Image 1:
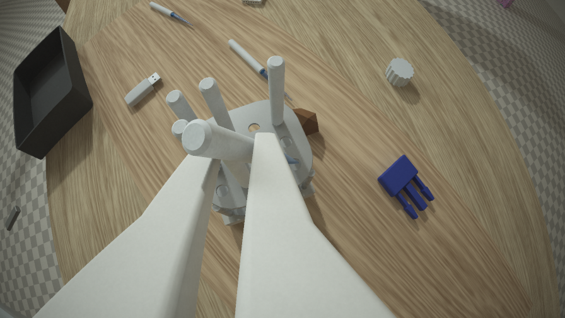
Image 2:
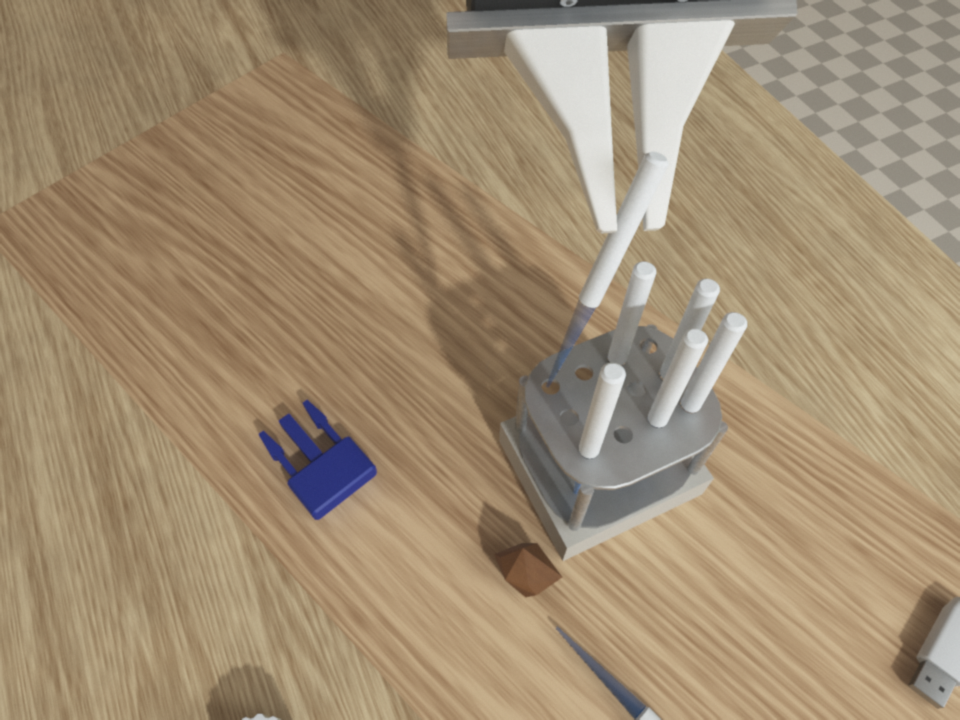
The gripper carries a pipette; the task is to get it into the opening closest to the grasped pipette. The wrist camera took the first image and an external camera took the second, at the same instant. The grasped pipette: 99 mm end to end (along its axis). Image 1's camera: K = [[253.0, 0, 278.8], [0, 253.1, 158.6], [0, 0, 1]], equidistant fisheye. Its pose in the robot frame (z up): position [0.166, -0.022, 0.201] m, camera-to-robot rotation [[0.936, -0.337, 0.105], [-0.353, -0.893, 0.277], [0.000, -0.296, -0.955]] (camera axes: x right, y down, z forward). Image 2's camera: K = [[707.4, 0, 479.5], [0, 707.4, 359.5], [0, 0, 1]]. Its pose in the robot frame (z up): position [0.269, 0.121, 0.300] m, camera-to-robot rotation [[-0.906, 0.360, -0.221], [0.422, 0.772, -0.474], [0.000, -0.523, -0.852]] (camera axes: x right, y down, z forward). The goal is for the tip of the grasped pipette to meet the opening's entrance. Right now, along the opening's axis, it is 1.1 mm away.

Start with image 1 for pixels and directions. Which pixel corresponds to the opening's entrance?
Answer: (295, 164)
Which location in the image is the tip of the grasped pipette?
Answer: (297, 162)
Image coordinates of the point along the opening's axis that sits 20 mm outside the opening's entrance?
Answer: (297, 152)
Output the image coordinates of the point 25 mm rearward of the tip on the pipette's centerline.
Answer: (286, 160)
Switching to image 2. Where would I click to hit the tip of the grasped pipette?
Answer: (547, 386)
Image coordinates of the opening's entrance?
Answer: (550, 386)
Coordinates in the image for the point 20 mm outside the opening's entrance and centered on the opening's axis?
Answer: (555, 359)
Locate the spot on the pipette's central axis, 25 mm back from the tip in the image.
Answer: (570, 339)
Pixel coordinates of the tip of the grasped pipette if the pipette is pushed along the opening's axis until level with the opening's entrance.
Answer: (547, 387)
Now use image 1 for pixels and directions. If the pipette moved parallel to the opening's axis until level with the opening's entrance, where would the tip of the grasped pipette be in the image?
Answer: (297, 163)
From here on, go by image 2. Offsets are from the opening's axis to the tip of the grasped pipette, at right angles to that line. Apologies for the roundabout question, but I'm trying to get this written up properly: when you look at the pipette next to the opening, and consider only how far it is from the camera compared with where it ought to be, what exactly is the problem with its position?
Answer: It's too close to the camera
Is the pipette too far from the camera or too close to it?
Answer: Too close to the camera, by 1 mm.
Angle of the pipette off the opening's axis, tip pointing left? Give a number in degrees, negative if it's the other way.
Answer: 12
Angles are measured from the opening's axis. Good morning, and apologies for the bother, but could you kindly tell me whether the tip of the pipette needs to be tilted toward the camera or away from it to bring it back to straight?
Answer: Away
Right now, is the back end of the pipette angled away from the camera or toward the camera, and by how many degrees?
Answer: Away from the camera, 17 degrees
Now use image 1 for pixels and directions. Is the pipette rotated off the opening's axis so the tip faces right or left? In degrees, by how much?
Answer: Right, 12°
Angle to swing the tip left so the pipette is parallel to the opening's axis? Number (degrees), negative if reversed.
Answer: 12
